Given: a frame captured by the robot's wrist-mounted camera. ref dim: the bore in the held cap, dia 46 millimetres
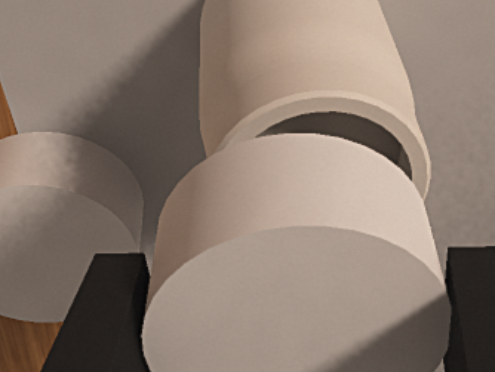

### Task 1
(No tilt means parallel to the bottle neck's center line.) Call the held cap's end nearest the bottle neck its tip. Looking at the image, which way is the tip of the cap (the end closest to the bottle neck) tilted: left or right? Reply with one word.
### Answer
right

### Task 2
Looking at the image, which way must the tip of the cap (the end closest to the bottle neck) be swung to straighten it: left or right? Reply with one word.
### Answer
left

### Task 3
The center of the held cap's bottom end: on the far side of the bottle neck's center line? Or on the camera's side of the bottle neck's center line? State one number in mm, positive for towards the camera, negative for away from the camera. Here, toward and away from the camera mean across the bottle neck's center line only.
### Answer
-2

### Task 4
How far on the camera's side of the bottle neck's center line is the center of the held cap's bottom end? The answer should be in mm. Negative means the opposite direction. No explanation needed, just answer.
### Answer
-2

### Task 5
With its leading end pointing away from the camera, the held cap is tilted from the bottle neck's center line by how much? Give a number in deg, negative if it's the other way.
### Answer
0

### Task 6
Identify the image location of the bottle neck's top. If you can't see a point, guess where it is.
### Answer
[321, 189]

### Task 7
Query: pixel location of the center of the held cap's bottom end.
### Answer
[295, 242]

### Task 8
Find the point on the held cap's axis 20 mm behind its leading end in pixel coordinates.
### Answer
[299, 324]

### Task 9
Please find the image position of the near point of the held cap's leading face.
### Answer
[275, 133]

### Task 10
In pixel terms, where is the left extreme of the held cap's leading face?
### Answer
[160, 260]

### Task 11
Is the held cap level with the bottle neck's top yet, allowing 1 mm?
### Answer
No

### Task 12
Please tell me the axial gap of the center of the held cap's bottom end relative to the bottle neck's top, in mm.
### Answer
12 mm

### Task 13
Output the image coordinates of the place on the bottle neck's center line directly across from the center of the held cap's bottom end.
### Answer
[328, 228]

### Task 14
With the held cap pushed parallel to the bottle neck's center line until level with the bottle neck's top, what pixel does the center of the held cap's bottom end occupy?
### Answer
[290, 203]
